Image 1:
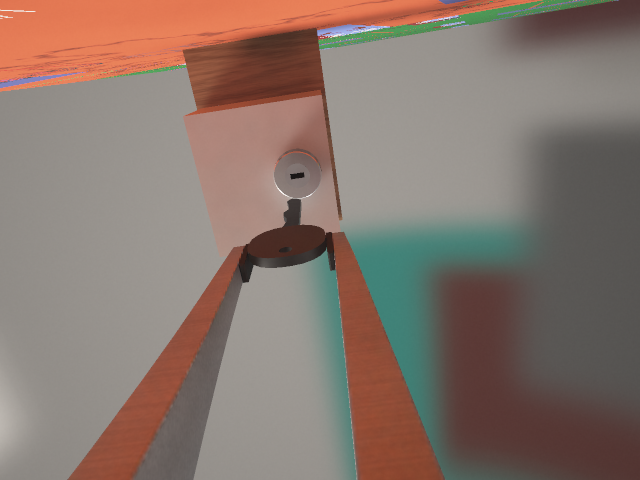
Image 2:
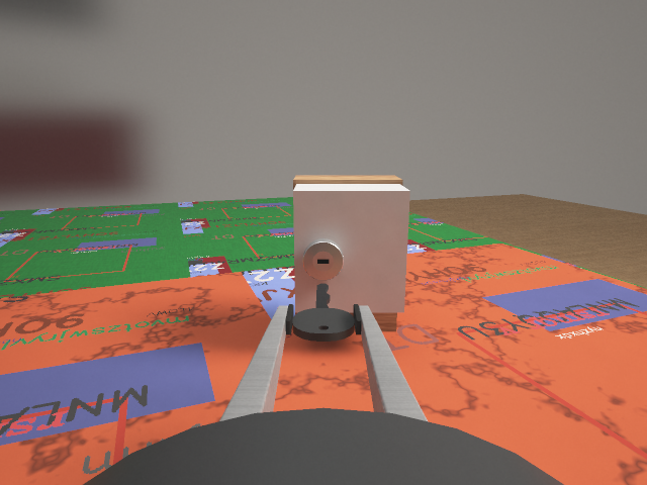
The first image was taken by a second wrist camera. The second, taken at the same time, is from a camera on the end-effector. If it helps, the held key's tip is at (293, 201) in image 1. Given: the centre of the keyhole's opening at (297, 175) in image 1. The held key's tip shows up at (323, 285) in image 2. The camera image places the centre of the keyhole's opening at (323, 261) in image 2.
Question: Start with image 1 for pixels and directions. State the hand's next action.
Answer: It's lined up and straight, so guide it straight in.
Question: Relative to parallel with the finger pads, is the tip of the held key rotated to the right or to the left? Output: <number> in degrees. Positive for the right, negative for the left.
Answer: 0
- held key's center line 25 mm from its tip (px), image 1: (290, 222)
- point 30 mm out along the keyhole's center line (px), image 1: (295, 192)
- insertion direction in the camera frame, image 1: [-0.01, -0.39, 0.92]
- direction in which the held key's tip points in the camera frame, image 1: [-0.02, -0.39, 0.92]
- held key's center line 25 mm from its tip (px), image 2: (323, 304)
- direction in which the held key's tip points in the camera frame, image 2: [0.00, -0.24, 0.97]
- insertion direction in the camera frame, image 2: [0.00, -0.24, 0.97]
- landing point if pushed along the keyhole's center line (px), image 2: (323, 261)
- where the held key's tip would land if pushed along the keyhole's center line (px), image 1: (297, 175)
